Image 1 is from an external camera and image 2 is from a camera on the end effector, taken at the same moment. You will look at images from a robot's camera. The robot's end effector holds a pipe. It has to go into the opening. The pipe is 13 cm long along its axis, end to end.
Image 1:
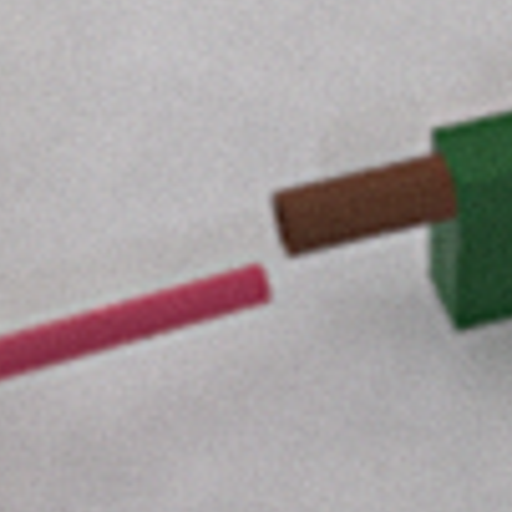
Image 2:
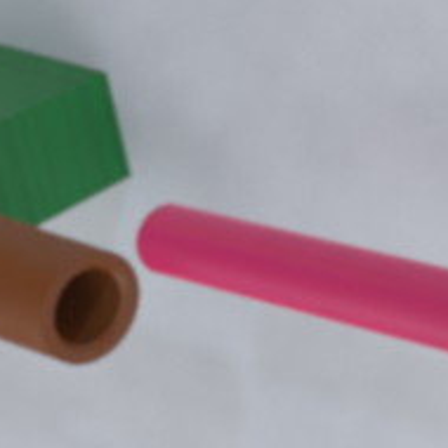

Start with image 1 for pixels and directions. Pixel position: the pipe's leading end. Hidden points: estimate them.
(263, 283)
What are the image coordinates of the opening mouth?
(281, 225)
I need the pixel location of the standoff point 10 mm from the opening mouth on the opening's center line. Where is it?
(239, 235)
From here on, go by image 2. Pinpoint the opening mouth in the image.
(92, 308)
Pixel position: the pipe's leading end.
(168, 239)
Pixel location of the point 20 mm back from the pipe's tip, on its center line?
(271, 265)
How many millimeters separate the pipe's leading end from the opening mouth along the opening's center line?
7.1 mm
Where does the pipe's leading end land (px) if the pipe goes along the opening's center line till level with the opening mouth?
(128, 226)
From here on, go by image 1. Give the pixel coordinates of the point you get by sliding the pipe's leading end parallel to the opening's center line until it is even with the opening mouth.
(293, 275)
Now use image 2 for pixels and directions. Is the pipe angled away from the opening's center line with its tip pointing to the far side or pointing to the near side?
Far side
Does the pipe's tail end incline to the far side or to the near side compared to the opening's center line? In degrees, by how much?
8 degrees to the near side
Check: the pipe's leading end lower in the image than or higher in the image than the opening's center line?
Higher
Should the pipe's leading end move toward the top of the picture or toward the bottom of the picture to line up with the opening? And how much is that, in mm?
11.7 mm down
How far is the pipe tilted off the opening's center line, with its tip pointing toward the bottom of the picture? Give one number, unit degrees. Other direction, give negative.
2
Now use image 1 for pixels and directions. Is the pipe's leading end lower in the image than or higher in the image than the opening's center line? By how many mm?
11.7 mm lower
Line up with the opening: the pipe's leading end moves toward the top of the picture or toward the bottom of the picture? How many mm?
11.7 mm up
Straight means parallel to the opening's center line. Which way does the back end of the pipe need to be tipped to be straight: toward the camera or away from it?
The back end needs to be tipped away from the camera.
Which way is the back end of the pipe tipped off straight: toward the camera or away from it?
The back end is tipped toward the camera.
